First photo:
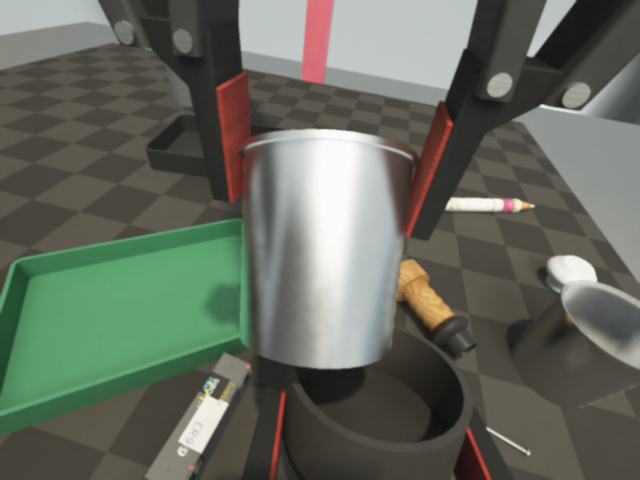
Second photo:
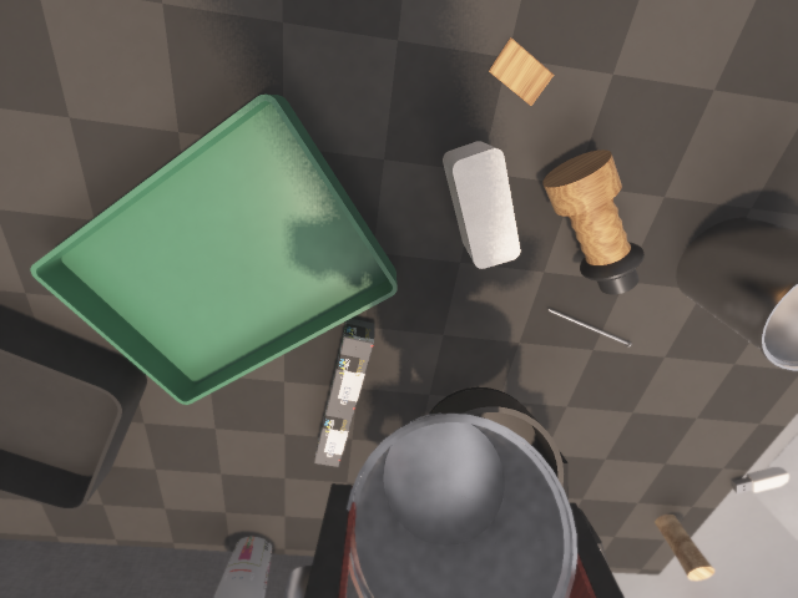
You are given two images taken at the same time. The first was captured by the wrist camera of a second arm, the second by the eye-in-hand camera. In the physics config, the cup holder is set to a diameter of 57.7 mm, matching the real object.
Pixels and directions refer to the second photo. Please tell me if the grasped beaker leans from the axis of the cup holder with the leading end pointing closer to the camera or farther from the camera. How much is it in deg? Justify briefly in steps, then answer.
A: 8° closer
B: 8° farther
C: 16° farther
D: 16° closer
If it were straight, the grasped beaker would be seen about 29° from end-on
It's seen about 13° from end-on
Its tail end leans 29 - 13 = 16° closer to the camera, so its leading end points farther from the camera
So: C
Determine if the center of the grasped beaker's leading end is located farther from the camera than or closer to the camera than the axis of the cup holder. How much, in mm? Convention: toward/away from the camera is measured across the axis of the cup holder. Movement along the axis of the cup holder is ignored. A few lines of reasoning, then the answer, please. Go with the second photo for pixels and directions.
The second photo: leading end at (443, 477), cup holder at (492, 475)
The first photo: leading end at (315, 334), cup holder at (376, 366)
Let g be the gap along the axis, d the offset away from the second photo's camera, and s the offset to the right in the second photo
s ≈ -20.8 mm
In the second photo it looks -6.3 mm out along the axis: 0.5 g + 0.86 d + 0.09 s = -6.3
In the first photo it looks 4.4 mm out along the axis: 0.78 g - 0.52 d + 0.34 s = 4.4
Solving: g = 8.1 mm, d = -9.9 mm
So: 9.9 mm closer
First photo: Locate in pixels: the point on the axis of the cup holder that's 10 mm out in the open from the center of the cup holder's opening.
(380, 342)
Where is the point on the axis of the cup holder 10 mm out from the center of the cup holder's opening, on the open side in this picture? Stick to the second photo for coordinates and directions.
(497, 487)
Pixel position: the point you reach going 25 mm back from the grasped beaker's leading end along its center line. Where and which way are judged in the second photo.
(447, 493)
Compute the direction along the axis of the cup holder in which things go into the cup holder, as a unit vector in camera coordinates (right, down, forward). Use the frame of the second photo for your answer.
[0.04, -0.06, 1.00]
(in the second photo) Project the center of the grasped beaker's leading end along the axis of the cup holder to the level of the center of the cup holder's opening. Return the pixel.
(441, 468)
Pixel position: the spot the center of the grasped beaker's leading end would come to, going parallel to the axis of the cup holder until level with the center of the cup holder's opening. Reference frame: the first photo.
(313, 353)
